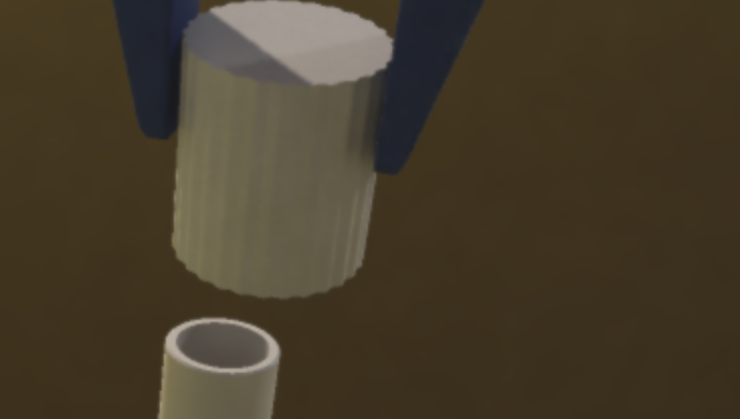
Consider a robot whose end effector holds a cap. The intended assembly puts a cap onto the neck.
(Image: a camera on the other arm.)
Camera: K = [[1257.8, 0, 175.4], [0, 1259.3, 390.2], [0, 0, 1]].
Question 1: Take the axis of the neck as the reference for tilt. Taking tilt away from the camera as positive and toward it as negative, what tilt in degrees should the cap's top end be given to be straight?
+7°

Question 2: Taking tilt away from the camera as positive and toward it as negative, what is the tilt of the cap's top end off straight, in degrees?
-7°

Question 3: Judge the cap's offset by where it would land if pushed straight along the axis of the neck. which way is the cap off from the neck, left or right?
right
